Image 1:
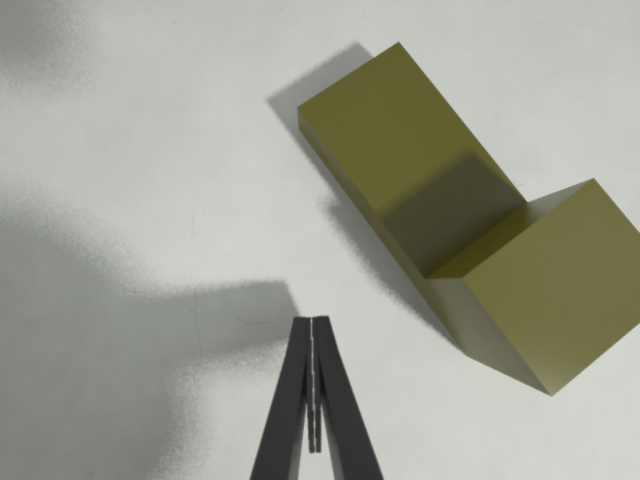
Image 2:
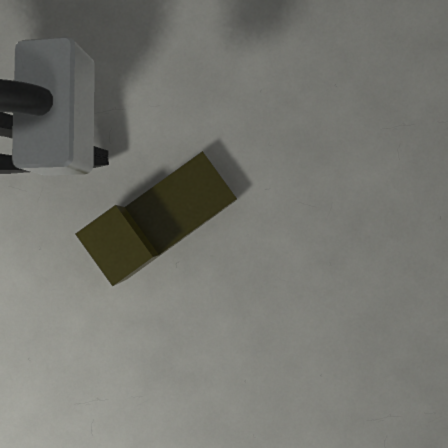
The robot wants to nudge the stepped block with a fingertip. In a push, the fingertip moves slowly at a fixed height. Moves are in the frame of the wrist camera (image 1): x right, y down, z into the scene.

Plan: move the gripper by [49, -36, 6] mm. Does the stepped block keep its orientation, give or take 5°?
Yes.

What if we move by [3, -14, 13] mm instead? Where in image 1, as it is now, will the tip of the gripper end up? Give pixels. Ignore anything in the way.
[319, 288]

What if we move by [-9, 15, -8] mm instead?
[282, 390]
